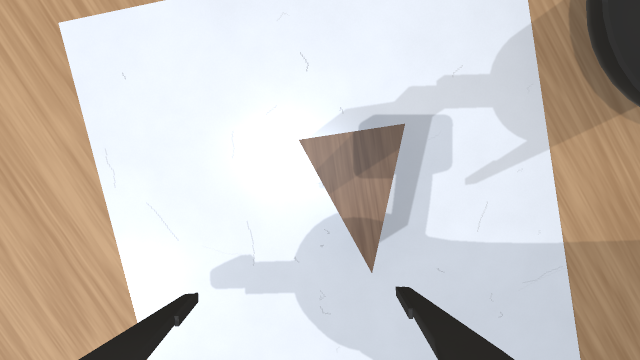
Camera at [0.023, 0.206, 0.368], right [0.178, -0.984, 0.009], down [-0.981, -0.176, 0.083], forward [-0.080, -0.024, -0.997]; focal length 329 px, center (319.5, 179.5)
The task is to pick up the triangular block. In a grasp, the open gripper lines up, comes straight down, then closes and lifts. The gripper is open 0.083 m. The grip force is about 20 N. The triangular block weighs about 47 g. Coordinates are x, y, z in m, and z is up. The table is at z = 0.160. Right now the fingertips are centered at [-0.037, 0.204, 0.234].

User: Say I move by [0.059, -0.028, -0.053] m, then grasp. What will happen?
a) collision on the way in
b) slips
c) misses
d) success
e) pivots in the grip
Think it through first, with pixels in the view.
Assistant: Open fingertips: [295, 165] and [440, 160]
Their height above the table: 0.021 m
Way in: clear.
The fingers overlap it by 0.015 m from their tips.
Width at the pads: 0.043 m
Once gripped, the pads press on it about 20° from head-on.
Weight: about 47 g
Center of mass: [354, 177], 0.009 m horizontally from the middle of where it's gripped
The pads can hold that.
Answer: d

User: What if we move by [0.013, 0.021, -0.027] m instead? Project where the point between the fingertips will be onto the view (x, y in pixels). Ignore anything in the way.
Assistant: [263, 239]

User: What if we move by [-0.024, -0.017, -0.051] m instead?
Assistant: [324, 300]
